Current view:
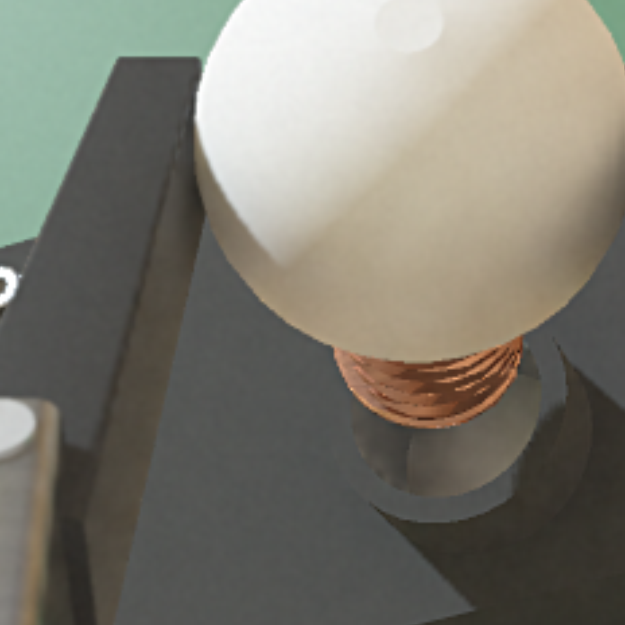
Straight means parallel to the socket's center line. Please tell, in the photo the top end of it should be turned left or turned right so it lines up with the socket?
left
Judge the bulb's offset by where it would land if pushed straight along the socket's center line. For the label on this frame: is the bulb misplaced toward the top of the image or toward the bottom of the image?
Top
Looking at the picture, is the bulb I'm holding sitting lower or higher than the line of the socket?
higher
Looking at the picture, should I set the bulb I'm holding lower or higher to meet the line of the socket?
lower
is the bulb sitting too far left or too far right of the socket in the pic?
too far right
